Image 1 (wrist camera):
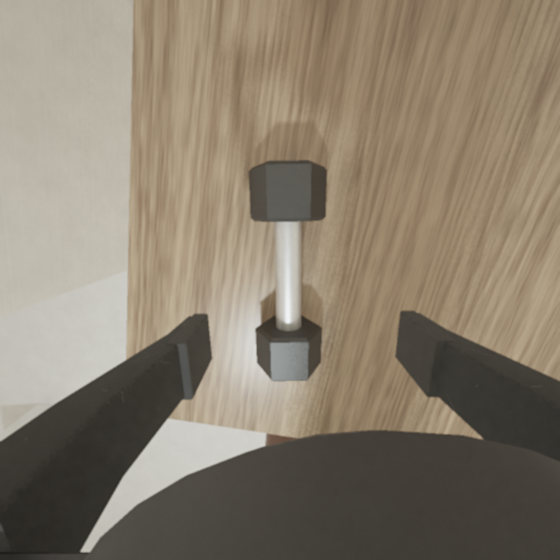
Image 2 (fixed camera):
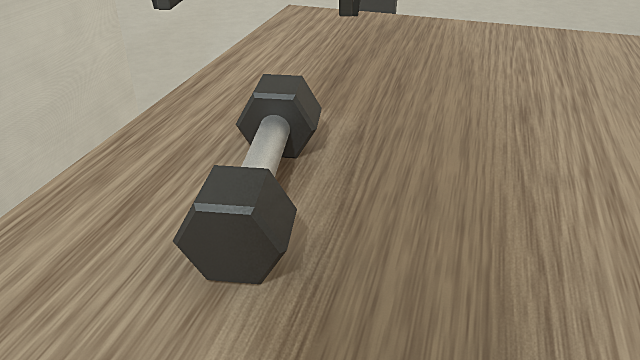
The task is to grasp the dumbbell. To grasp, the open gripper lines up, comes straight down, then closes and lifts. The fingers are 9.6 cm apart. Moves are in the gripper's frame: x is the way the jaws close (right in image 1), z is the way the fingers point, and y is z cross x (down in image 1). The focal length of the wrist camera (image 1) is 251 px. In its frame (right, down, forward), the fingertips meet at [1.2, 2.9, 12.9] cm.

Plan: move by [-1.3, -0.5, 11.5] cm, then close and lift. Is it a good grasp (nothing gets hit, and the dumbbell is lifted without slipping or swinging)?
Yes.

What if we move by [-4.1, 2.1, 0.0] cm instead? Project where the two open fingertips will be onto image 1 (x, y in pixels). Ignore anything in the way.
[137, 373] and [315, 371]

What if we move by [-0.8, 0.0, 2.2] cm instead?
[208, 319] and [367, 317]
